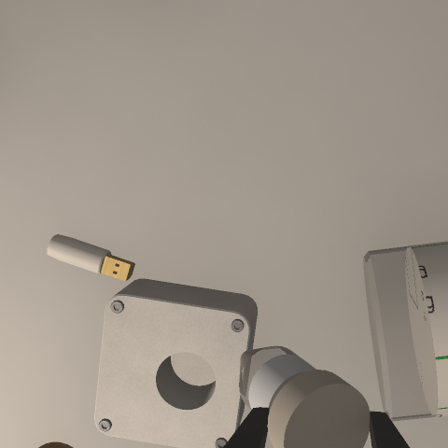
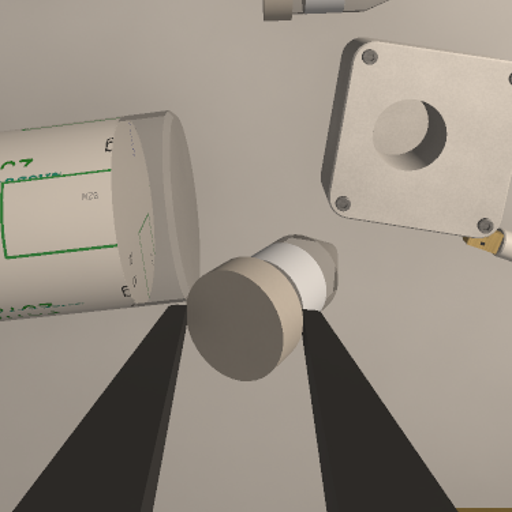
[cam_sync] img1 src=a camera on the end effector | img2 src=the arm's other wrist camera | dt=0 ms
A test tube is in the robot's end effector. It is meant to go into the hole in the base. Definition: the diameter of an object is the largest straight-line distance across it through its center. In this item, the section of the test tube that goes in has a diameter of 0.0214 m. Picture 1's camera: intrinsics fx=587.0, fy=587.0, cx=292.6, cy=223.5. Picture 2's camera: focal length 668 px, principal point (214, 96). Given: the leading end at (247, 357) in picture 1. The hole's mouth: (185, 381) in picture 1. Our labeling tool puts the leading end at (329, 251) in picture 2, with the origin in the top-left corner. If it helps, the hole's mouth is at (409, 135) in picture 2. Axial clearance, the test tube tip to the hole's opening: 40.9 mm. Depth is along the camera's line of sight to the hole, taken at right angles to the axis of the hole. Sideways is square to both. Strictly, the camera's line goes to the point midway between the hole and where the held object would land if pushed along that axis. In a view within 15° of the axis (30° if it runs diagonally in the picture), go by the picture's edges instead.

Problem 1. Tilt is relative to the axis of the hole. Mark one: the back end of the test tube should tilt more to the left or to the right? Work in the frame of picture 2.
right
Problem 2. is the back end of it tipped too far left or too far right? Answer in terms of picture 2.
left
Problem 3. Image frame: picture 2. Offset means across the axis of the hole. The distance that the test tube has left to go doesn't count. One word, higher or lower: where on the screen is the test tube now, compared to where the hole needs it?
lower
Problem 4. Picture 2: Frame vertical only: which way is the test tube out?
Toward the bottom
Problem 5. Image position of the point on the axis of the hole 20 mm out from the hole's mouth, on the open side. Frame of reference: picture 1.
(173, 402)
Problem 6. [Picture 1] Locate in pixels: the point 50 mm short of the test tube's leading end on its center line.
(319, 423)
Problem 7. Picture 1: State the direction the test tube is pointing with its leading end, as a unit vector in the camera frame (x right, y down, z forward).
[-0.45, -0.14, 0.88]
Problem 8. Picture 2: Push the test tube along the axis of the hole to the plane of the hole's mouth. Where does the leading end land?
(315, 208)
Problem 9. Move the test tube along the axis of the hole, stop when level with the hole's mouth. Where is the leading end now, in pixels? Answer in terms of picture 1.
(260, 320)
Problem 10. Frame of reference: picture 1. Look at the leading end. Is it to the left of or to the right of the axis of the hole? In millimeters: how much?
right, 17.2 mm
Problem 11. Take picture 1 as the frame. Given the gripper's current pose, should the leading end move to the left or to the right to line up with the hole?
left
